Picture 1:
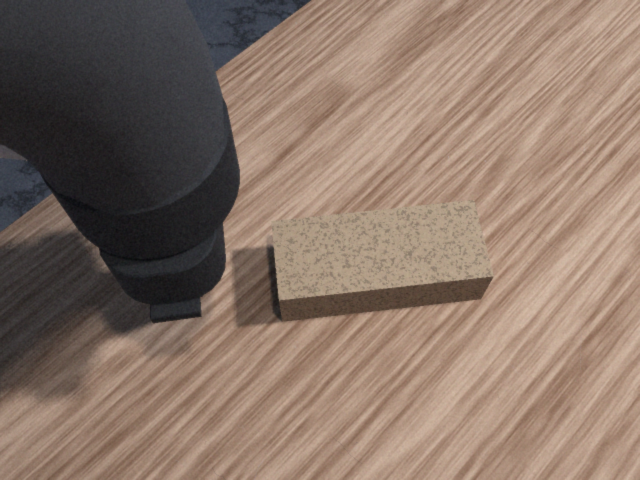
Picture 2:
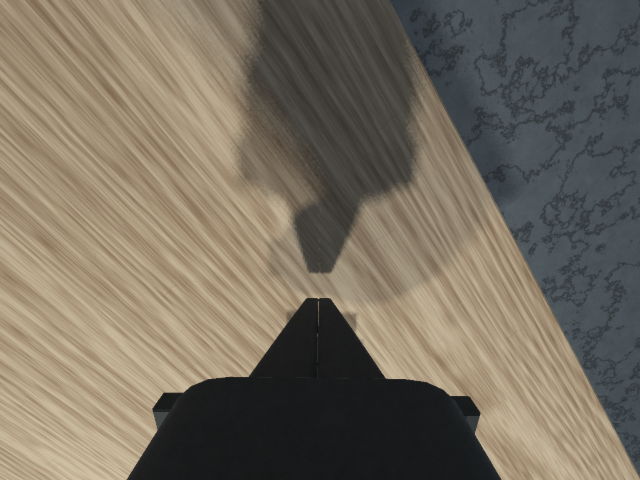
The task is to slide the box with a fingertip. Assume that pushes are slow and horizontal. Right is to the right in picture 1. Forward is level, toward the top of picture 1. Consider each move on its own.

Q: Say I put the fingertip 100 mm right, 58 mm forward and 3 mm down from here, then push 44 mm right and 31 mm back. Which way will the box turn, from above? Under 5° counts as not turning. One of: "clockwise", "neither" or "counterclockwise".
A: clockwise

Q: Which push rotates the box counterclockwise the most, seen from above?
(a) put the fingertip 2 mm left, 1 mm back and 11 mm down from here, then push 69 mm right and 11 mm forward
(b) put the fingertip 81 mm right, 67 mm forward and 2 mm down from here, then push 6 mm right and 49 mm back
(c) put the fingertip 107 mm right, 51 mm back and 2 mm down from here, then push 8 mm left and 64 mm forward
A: (b)

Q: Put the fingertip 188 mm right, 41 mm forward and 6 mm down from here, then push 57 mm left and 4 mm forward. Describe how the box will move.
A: It slides, and turns counterclockwise by about 10° (seen from above).

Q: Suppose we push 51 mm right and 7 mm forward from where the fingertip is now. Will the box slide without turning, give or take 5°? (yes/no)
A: yes

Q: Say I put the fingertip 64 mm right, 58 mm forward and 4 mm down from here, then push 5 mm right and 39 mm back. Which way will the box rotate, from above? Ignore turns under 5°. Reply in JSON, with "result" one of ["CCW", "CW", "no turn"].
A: {"result": "CCW"}

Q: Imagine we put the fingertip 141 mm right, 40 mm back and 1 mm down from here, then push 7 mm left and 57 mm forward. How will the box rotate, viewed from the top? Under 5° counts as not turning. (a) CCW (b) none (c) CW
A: a

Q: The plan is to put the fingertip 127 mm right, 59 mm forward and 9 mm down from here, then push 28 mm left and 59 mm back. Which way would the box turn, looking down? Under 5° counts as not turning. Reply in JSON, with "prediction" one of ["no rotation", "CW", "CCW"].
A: {"prediction": "CW"}

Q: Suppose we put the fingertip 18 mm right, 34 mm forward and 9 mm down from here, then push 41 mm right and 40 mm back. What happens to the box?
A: It slides, and turns counterclockwise by about 15° (seen from above).

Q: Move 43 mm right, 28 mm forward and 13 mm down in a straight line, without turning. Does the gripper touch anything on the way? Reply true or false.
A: true

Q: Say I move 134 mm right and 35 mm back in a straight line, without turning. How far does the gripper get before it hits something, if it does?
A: About 42 mm
